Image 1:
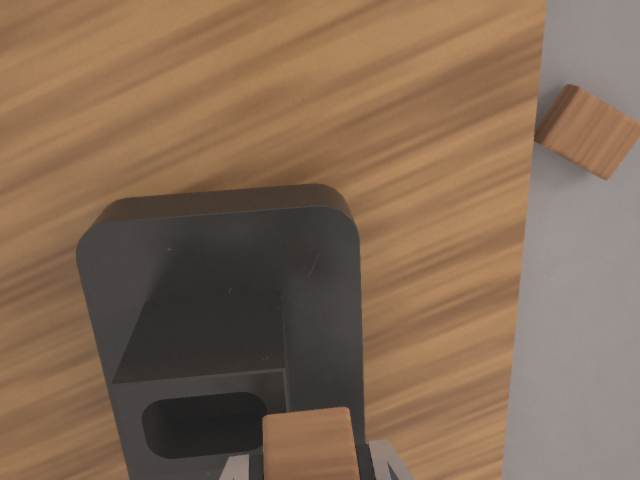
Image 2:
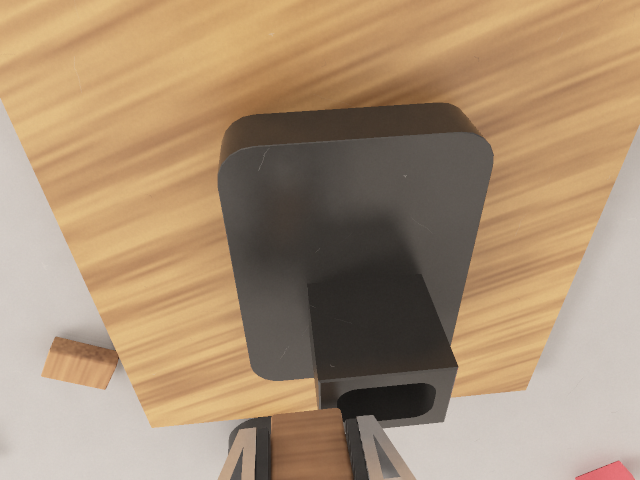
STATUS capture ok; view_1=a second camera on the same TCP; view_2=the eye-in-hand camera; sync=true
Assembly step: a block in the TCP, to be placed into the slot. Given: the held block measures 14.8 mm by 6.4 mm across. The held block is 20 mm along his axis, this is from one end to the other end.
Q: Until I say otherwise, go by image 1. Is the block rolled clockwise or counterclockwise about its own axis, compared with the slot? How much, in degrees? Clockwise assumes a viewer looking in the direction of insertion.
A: counterclockwise, 1°

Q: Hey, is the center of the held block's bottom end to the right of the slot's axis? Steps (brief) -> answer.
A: Leading end at (306, 419), slot at (206, 426)
Gap along the axis ≈ 1.9 mm
Pushed straight in, it lands at (305, 412)
Its miss has a component of 98.9 px right
Scale that way ≈ 5.74 px/mm
Offset = 98.9 / 5.74 = 17.2 mm
So: yes

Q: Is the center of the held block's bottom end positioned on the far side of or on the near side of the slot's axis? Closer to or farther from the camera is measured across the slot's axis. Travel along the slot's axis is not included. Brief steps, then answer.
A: Image 1: leading end at (306, 419), slot at (206, 426)
Image 2: leading end at (306, 422), slot at (386, 404)
Let g be the gap along the axis, d the offset away from image 1's camera, and s the offset to the right in image 1
s ≈ 17.2 mm
In image 1 it looks -2.5 mm out along the axis: 0.66 g + 0.75 d - 0.09 s = -2.5
In image 2 it looks 0.3 mm out along the axis: 0.85 g - 0.49 d - 0.16 s = 0.3
Solving: g = 1.9 mm, d = -2.9 mm
So: near side

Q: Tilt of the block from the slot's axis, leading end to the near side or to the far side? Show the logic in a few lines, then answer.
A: Leading end at (306, 419)
10 mm back along its center line: (311, 475)
If it were straight, that would be at (310, 463)
The difference has a component of 14.9 px to the far side
At about 4.88 px/mm, that's 14.9 / 4.88 = 3.1 mm
Its back end leans asin(3.1 / 10) = 18° that way, so its leading end points to the near side
So: near side

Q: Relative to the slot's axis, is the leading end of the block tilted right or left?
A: left
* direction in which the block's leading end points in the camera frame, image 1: [-0.10, -0.65, 0.75]
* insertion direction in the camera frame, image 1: [-0.08, -0.38, 0.92]
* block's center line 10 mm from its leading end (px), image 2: (309, 458)
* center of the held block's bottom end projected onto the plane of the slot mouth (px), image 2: (305, 414)
